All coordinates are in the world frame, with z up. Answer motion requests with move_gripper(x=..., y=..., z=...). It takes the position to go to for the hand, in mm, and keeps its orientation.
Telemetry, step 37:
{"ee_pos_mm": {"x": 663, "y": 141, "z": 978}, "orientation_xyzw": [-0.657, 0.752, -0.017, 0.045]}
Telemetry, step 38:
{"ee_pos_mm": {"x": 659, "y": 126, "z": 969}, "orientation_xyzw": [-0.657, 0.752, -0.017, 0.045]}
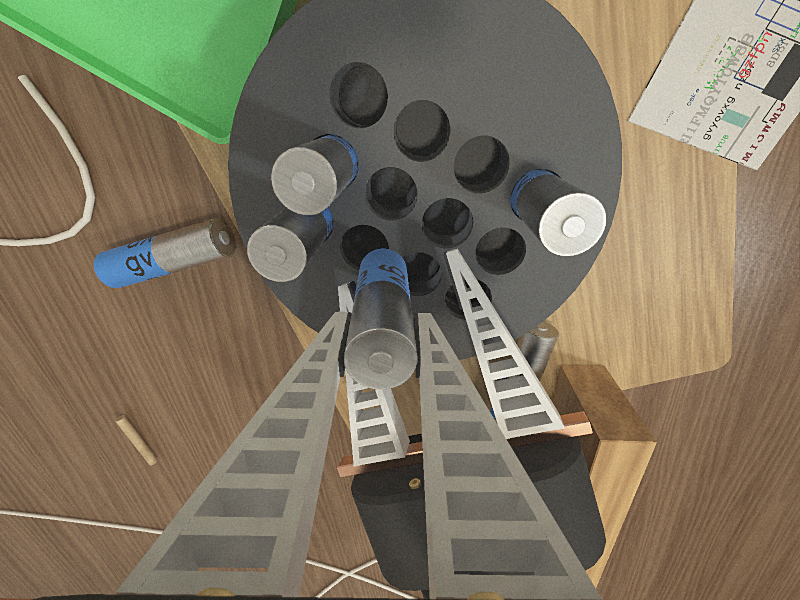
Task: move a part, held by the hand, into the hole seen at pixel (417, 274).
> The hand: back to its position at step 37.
move_gripper(x=663, y=141, z=978)
